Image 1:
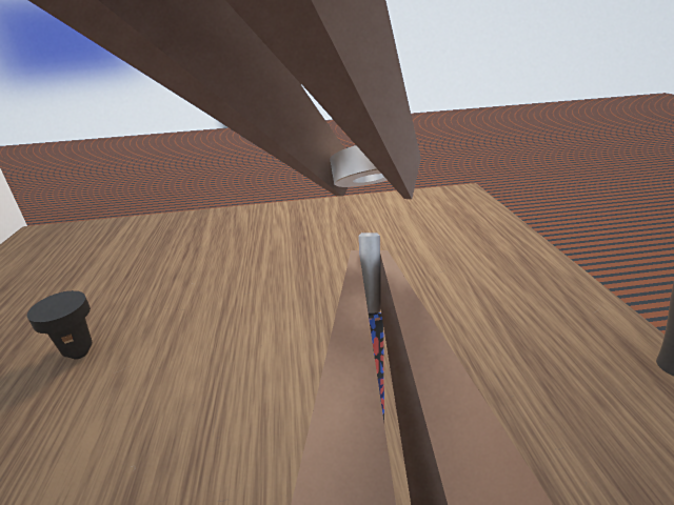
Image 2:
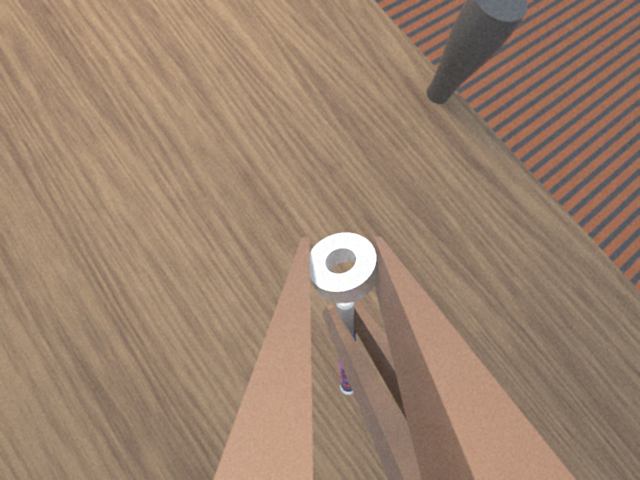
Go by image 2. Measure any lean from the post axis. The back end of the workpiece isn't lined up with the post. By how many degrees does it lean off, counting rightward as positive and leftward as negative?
-10°
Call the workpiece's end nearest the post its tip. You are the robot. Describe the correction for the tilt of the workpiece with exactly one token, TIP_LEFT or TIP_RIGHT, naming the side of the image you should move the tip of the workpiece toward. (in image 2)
TIP_LEFT
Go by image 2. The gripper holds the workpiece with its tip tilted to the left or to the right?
The tip is tilted to the right.
